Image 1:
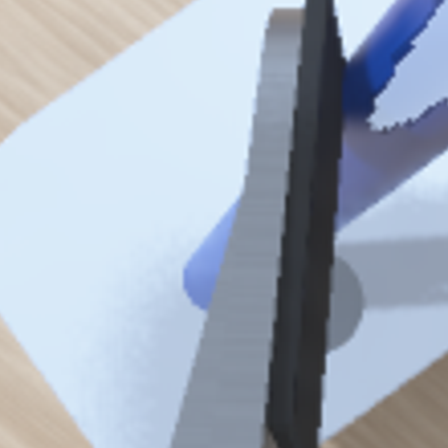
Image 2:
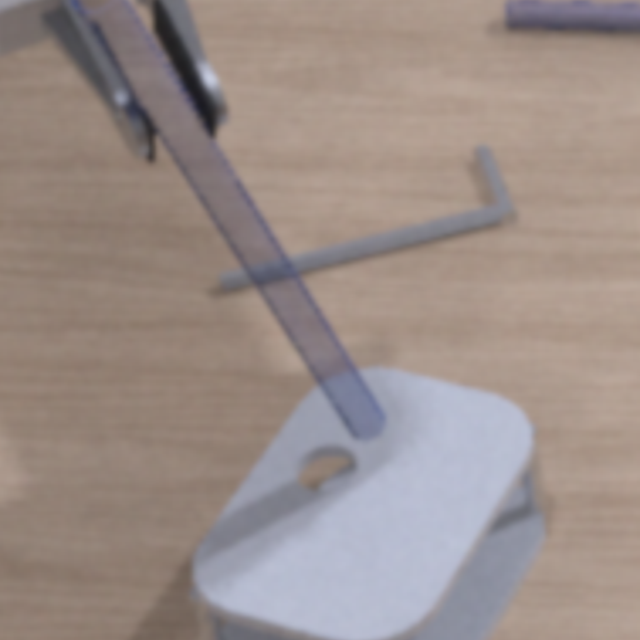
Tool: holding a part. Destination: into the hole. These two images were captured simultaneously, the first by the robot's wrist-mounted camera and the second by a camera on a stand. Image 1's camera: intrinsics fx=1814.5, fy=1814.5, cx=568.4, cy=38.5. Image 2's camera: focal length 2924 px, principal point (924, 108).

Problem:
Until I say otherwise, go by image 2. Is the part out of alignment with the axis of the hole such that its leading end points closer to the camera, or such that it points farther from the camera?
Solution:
farther

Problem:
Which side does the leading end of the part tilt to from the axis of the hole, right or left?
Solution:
right

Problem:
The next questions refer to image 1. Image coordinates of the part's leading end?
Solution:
(218, 277)

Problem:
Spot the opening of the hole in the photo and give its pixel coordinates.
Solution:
(309, 302)

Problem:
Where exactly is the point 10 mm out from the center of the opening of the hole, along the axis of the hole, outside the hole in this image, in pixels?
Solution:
(300, 310)

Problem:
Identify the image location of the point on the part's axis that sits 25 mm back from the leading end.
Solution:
(240, 256)

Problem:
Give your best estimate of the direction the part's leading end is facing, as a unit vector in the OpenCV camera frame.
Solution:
[-0.28, 0.22, 0.93]

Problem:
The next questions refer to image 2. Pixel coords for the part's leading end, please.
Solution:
(367, 423)

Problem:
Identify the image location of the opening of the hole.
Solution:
(326, 467)

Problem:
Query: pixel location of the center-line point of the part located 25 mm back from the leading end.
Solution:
(334, 372)

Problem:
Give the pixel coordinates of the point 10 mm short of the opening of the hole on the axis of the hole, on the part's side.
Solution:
(320, 437)

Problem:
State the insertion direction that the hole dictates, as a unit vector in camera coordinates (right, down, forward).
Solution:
[0.01, 0.77, 0.64]

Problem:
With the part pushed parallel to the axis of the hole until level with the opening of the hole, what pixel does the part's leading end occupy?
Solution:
(374, 460)

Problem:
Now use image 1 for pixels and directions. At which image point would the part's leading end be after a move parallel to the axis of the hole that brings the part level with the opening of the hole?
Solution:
(234, 271)
